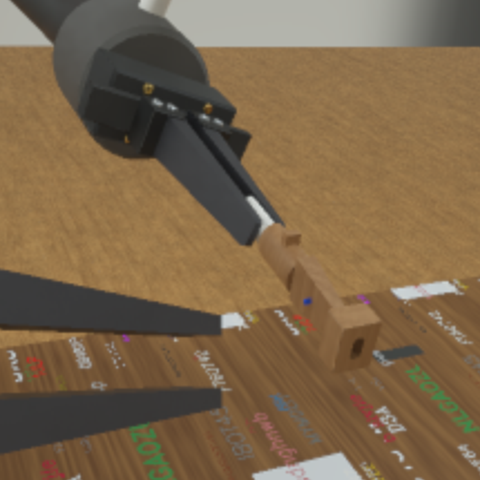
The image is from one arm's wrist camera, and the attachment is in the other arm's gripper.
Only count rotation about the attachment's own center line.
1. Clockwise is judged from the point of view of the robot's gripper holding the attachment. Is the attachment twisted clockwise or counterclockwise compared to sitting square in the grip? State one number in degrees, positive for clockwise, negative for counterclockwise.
20
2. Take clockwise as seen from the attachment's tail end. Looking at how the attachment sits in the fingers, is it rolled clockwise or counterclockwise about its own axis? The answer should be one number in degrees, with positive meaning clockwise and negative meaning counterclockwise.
20
